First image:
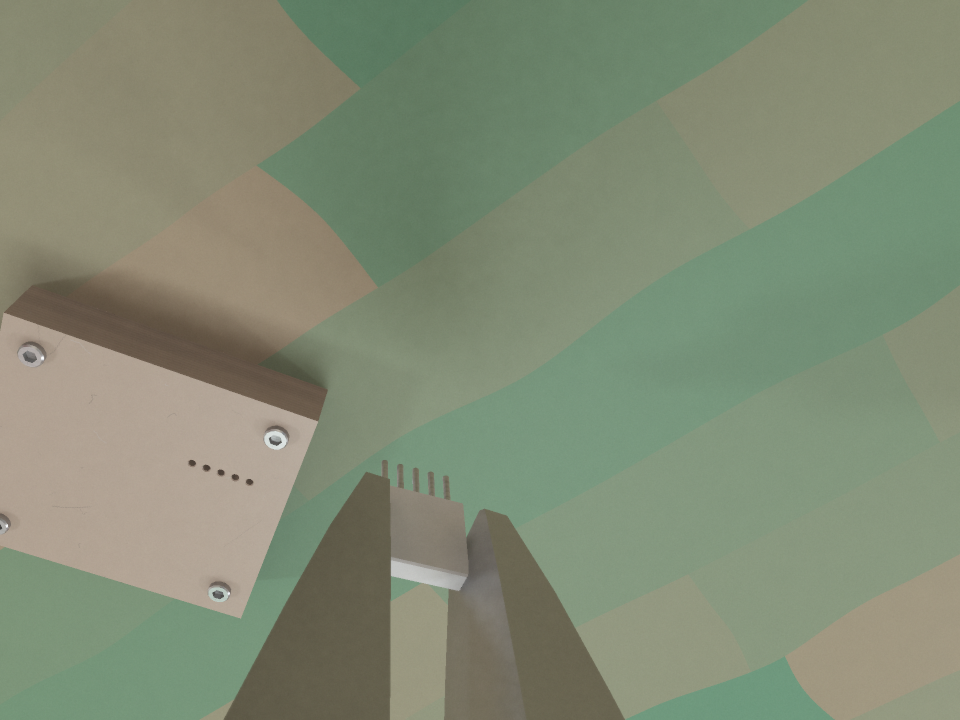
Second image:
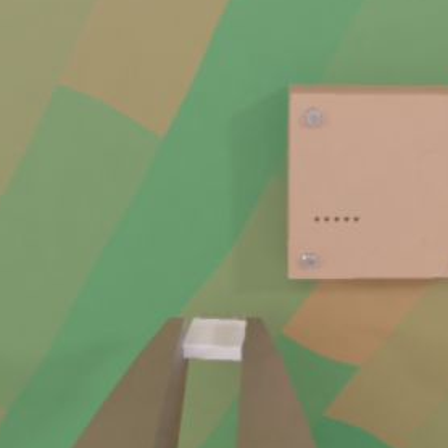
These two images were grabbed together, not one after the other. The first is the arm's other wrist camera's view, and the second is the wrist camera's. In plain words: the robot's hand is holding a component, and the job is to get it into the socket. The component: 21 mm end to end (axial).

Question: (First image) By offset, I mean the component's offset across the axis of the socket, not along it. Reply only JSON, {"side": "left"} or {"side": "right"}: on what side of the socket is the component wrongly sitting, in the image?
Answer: {"side": "right"}
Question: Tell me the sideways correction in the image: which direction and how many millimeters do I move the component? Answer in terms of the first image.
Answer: Left, 30.2 mm
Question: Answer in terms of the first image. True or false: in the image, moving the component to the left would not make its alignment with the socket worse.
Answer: True
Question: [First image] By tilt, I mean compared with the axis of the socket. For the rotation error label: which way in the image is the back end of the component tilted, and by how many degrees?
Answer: Right, 7°
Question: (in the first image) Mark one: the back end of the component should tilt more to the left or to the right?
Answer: left
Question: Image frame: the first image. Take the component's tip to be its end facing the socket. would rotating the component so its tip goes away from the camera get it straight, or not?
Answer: yes
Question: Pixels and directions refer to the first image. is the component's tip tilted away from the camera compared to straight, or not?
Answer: no
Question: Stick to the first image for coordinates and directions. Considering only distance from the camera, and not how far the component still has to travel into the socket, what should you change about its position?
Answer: Move it farther from the camera
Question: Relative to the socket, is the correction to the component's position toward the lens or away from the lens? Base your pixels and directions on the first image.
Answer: Away from the lens
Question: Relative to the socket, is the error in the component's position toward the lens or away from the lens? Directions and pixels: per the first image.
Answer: Toward the lens
